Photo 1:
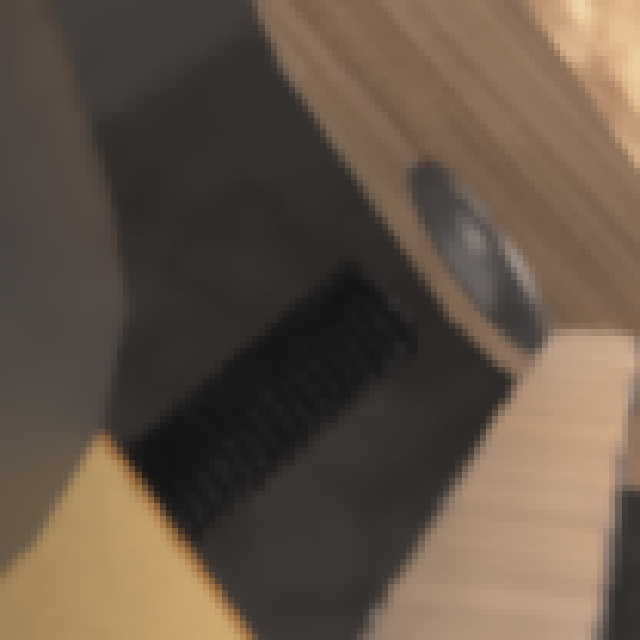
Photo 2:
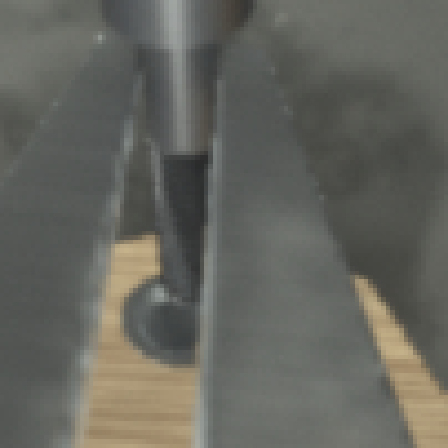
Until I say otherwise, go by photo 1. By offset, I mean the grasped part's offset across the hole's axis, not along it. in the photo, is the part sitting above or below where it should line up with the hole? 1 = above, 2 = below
1
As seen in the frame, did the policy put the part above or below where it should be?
Above
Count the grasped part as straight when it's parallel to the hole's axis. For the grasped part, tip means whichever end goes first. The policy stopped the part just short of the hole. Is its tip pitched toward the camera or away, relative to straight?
Its tip is pitched away from the camera.
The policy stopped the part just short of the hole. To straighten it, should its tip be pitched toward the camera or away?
Its tip should be pitched toward the camera.
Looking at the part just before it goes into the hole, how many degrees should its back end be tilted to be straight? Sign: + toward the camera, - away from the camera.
-5°
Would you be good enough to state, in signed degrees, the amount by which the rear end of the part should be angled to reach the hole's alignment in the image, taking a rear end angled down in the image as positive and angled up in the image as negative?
-6°
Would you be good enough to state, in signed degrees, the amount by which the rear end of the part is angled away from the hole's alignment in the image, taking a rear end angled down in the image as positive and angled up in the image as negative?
+6°
